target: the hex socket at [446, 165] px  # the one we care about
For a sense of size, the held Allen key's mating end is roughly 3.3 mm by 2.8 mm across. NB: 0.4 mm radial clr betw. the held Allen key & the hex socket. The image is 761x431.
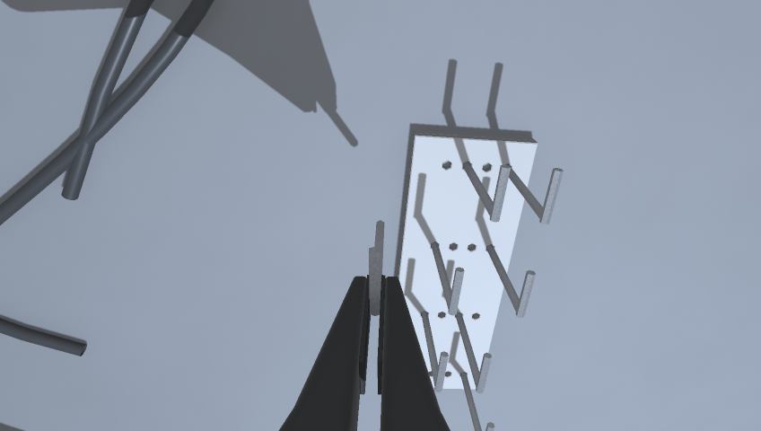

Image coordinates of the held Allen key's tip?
(380, 223)

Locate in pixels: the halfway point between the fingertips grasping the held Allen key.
(376, 289)

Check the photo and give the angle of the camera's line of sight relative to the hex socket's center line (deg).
23 deg

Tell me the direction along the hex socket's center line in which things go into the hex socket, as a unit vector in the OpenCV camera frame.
[-0.04, -0.45, 0.89]

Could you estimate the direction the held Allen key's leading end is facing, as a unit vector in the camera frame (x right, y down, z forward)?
[0.03, -0.43, 0.90]

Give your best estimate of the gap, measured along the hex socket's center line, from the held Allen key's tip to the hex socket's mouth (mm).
33.7 mm

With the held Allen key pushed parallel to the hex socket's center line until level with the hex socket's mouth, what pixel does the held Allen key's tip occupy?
(377, 186)

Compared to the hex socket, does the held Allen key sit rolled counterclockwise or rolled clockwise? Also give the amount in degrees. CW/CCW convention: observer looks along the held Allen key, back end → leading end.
Can't tell exactly from this view: probably between 5 deg clockwise and 27 deg counterclockwise. A closer look or another angle would help.

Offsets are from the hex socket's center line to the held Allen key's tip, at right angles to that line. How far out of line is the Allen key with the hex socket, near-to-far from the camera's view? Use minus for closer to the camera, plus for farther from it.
+1.0 mm

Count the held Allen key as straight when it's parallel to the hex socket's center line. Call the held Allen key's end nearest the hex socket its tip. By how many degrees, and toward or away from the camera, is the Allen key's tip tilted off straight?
2 degrees, away from the camera.

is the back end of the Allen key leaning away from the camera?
no
